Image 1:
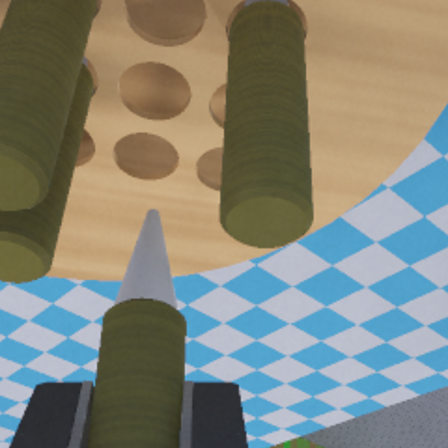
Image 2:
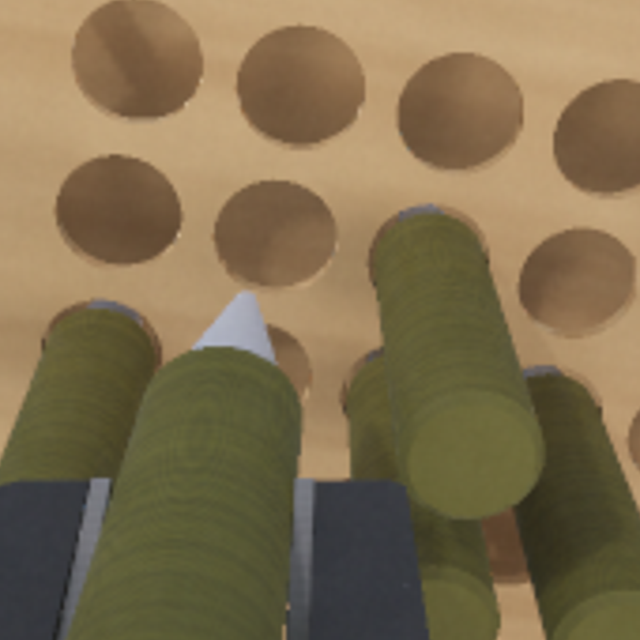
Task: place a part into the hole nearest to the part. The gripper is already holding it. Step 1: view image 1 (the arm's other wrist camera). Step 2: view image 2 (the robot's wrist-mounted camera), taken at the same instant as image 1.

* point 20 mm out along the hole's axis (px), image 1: (143, 166)
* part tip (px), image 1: (153, 212)
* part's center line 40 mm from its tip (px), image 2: (196, 546)
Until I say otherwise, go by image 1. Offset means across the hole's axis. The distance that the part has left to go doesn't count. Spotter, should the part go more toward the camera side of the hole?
Yes
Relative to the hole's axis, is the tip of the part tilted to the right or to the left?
left
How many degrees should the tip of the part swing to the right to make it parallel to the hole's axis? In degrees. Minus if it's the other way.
+2
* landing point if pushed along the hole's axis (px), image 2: (255, 202)
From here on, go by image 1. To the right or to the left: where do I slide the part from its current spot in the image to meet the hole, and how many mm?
To the left, 3.0 mm
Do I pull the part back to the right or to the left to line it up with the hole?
left
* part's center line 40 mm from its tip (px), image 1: (136, 429)
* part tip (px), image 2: (245, 301)
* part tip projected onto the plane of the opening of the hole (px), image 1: (167, 110)
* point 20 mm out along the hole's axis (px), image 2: (271, 312)
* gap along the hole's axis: 27.0 mm
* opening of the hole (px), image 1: (154, 92)
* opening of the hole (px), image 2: (275, 238)
